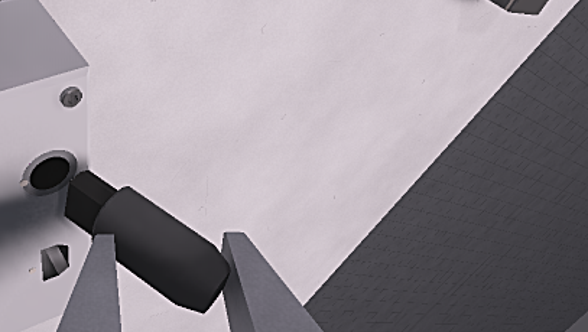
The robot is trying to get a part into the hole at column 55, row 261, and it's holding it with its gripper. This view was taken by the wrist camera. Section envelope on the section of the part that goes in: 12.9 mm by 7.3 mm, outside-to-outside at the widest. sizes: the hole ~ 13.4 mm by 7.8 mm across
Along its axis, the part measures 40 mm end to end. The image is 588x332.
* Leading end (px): [75, 190]
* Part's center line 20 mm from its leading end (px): [144, 239]
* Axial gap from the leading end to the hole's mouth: 6.9 mm
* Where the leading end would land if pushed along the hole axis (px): [63, 171]
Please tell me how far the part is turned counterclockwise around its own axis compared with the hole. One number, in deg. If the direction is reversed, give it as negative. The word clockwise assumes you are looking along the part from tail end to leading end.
-2
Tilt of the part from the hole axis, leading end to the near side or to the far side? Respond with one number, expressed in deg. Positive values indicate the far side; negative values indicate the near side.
-17
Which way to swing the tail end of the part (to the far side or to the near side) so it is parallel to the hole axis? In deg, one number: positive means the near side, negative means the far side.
17
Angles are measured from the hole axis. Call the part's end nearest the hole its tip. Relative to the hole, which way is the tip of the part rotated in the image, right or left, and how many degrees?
Left, 22 degrees
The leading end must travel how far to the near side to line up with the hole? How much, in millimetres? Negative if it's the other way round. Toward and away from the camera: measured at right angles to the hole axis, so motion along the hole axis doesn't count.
-30.5
